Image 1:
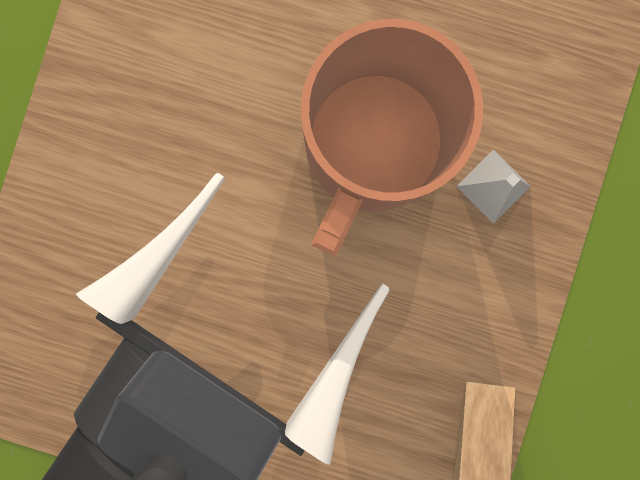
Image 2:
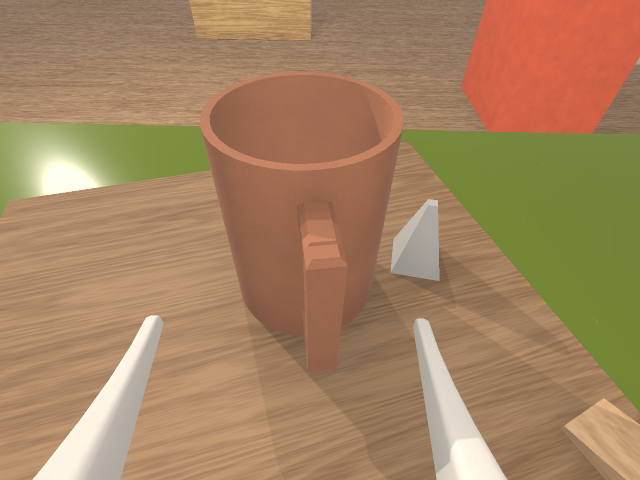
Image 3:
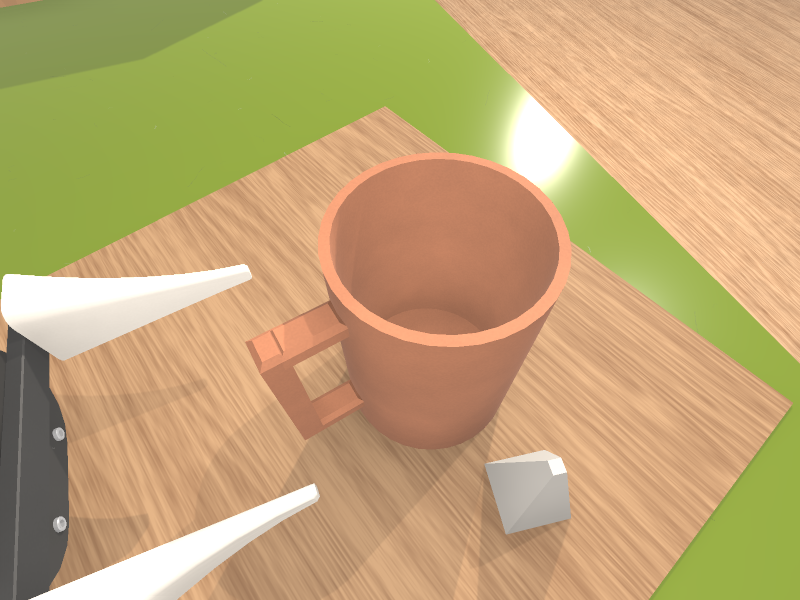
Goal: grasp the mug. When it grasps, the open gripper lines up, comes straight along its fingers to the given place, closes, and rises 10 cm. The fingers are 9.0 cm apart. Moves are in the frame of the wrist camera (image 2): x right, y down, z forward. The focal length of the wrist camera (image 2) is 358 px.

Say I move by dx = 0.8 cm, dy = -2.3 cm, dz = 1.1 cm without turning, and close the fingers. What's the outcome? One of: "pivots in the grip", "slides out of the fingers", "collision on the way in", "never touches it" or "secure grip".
secure grip

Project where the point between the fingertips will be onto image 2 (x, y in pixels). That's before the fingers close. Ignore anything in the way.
(311, 256)
